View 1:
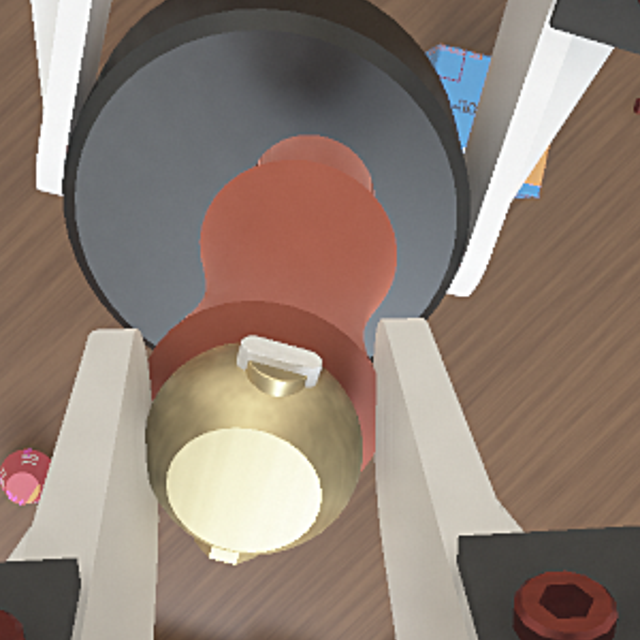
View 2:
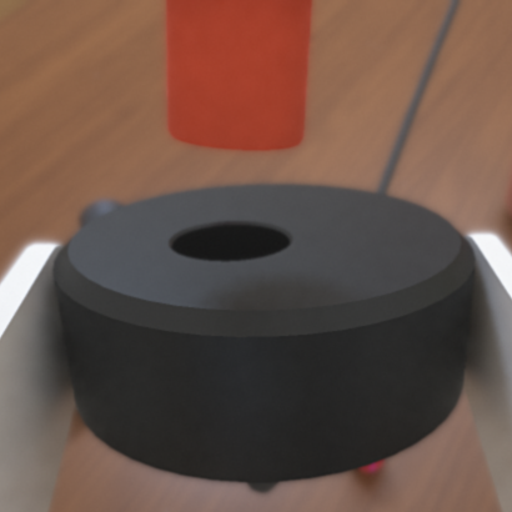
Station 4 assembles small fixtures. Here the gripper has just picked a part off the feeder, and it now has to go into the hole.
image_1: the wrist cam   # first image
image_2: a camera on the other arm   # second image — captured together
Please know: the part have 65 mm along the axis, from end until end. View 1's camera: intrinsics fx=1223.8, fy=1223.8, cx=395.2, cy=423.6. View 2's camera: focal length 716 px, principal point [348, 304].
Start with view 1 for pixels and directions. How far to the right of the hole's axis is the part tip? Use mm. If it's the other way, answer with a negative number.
0.3
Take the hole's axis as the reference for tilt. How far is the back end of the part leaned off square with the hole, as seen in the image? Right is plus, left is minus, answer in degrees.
-4°
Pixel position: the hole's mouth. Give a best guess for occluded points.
[309, 210]
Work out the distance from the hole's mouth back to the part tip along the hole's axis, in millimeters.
16.1 mm
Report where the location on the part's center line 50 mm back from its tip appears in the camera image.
[265, 397]
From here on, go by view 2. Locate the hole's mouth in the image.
[231, 239]
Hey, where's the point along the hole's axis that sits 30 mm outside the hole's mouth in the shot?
[218, 10]
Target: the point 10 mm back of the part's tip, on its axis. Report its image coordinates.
[238, 50]
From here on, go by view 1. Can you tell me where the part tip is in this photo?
[312, 192]
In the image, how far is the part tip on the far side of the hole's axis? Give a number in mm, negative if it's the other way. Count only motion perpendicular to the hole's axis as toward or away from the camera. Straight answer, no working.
-9.7
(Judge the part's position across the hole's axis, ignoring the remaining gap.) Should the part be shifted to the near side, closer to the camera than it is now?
No
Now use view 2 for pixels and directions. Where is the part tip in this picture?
[236, 137]
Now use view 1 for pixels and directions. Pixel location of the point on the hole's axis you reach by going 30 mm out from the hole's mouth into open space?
[305, 308]
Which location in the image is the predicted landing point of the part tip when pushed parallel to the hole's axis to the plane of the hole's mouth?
[314, 147]
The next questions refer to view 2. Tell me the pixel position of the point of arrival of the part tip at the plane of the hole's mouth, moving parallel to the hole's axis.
[242, 263]
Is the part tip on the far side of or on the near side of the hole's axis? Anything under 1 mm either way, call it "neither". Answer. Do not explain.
Near side
